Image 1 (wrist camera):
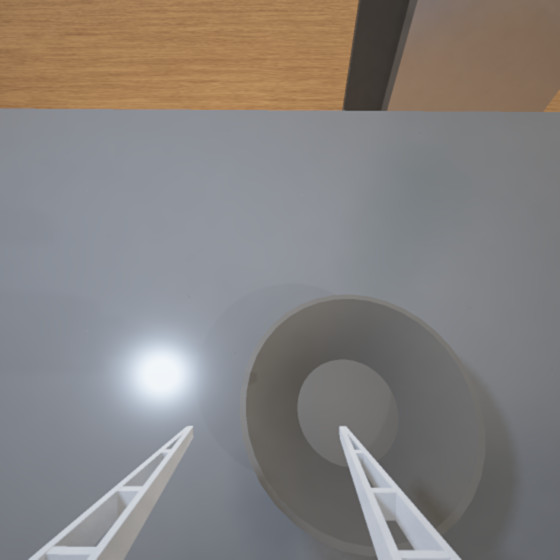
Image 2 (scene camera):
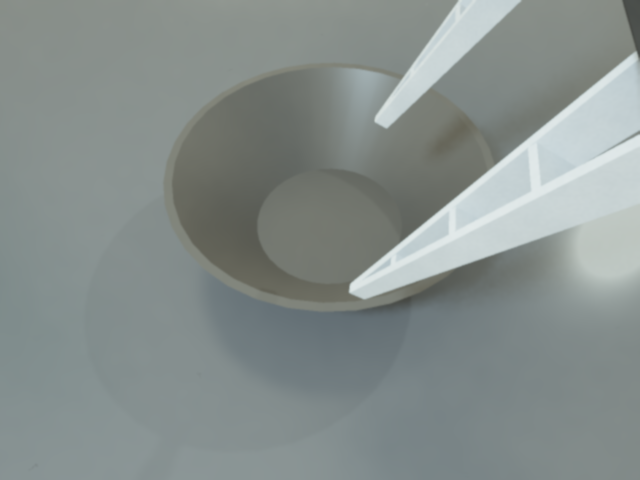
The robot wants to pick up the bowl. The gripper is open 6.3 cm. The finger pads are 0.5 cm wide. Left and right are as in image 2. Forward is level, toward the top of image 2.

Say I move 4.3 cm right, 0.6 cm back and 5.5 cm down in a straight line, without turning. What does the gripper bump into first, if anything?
The bowl
